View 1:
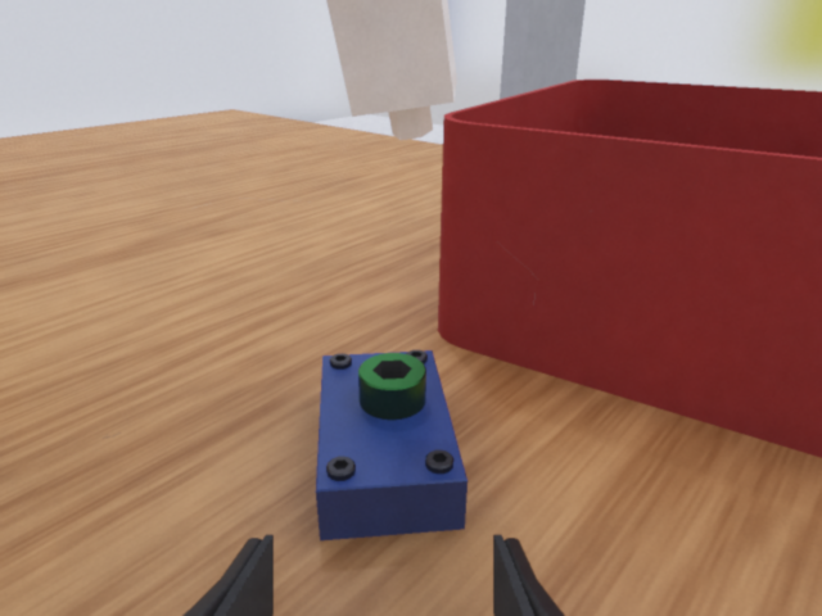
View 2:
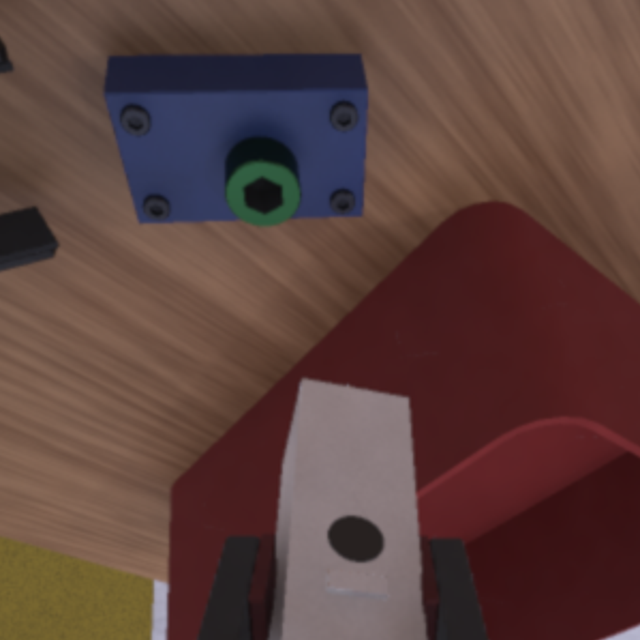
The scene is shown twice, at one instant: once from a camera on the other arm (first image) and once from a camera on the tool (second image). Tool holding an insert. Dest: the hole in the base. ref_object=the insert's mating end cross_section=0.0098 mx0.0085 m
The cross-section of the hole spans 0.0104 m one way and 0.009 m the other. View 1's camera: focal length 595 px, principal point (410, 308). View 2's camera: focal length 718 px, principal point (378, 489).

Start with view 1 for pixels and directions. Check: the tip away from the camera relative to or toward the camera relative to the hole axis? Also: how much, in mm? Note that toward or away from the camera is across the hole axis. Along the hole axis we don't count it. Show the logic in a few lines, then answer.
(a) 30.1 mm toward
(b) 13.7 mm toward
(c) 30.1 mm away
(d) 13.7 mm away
View 1: tip at (412, 133), hole at (392, 369)
View 2: tip at (343, 403), hole at (263, 196)
Let g be the gap along the axis, d the offset away from view 1's camera, and s the offset to the right in view 1
s ≈ 5.2 mm
In view 1 it looks 55.4 mm out along the axis: 0.85 g + 0.53 d - 0.01 s = 55.4
In view 2 it looks 13.3 mm across the axis (right is positive): 1.0 d - 0.07 s = 13.3
Solving: g = 56.7 mm, d = 13.7 mm
=> d

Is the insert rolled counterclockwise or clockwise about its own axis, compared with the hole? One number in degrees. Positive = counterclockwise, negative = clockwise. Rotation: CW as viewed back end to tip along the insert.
-12

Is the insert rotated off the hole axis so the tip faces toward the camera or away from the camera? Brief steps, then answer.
If it were straight, the insert would be seen about 80° from end-on
It's seen about 73° from end-on
Its back end leans 80 - 73 = 7° toward the camera, so its tip points away from the camera
=> Away

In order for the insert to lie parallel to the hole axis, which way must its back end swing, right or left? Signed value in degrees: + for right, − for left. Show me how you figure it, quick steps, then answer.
Tip at (412, 133)
20 mm back along its center line: (397, 43)
If it were straight, that would be at (413, 40)
The difference has a component of 15.7 px left
At about 4.56 px/mm, that's 15.7 / 4.56 = 3.4 mm
Its back end leans asin(3.4 / 20) = 10° that way, so its tip points right
=> 10

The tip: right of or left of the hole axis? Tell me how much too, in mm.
5.2 mm right

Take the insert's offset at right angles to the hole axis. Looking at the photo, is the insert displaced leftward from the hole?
No

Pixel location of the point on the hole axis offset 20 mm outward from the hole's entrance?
(391, 299)

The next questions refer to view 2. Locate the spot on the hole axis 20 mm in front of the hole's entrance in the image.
(267, 254)

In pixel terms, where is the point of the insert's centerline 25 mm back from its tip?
(342, 496)

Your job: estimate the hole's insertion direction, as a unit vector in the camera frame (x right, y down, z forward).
[-0.12, -0.85, 0.52]

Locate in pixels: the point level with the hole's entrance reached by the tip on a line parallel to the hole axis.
(320, 217)

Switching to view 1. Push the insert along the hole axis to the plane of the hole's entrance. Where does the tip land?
(411, 343)

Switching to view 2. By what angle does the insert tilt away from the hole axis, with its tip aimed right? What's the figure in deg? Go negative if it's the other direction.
6
